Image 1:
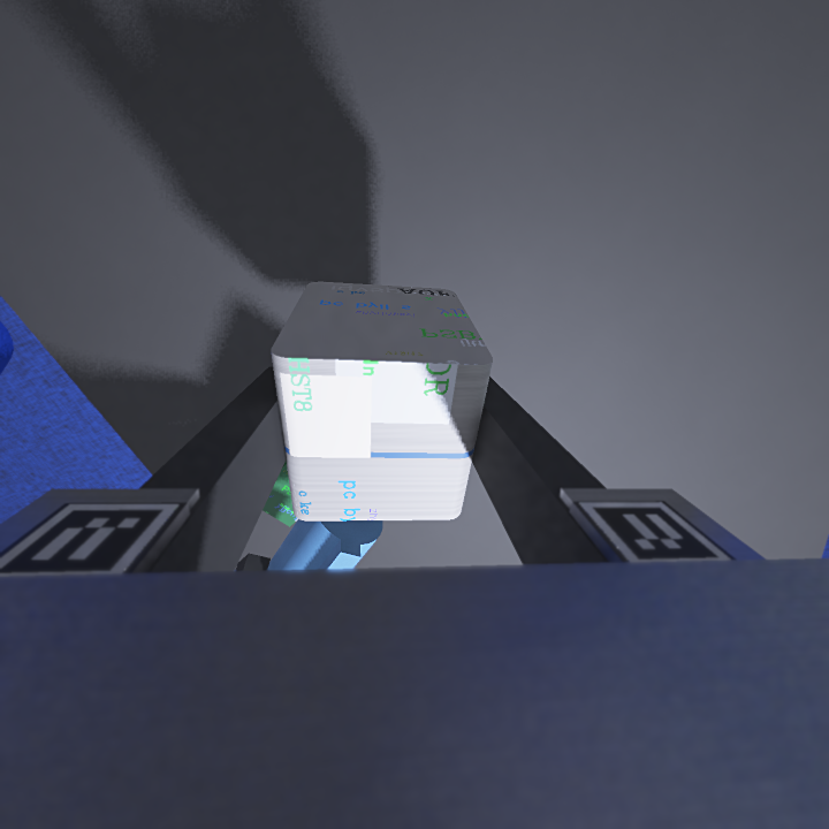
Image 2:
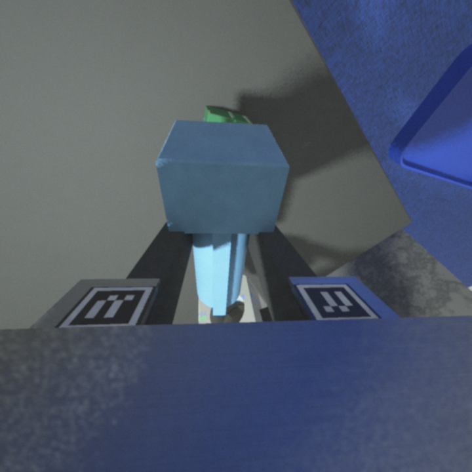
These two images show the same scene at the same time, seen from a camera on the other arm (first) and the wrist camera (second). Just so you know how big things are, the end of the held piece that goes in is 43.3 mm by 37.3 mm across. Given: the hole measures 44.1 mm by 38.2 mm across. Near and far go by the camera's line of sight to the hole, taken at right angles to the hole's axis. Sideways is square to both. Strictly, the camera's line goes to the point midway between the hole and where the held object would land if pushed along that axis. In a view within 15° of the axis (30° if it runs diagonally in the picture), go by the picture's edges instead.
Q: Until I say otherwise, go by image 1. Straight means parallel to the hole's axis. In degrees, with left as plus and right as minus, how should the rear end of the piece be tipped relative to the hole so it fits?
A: -29°
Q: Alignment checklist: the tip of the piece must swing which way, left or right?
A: left
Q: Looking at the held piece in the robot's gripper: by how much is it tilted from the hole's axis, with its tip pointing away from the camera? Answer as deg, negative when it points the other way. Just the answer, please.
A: 1
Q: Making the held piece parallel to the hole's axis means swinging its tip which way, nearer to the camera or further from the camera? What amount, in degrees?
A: Nearer, 1°
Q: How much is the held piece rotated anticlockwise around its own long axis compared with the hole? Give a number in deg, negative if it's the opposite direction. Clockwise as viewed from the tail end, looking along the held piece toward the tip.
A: -5
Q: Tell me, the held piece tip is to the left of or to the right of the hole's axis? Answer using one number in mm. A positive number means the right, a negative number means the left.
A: -11
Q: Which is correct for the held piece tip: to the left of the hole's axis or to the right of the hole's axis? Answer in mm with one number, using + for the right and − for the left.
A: -11
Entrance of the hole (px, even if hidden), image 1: [373, 453]
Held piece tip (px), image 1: [349, 511]
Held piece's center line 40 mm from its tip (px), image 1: [313, 559]
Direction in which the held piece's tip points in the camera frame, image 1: [0.54, -0.74, -0.40]
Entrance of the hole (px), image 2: [226, 310]
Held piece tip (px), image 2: [219, 288]
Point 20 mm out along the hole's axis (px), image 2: [217, 301]
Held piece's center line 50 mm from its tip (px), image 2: [220, 248]
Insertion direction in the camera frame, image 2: [0.42, 0.64, 0.64]
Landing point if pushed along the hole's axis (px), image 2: [236, 306]
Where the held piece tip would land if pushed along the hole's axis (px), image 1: [348, 452]
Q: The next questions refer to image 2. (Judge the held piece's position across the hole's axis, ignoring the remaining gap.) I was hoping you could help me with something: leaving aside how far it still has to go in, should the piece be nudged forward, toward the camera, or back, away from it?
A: back
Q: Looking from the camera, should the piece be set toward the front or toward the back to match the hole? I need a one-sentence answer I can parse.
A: It should be set toward the back.
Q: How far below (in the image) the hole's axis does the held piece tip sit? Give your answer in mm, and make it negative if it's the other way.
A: -9
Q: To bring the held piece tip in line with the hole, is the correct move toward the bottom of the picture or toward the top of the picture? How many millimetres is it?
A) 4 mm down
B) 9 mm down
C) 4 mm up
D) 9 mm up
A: B
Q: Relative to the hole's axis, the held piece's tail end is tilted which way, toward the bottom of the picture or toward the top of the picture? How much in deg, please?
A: Up, 23°
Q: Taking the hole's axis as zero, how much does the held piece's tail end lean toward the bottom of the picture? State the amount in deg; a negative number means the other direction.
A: -23
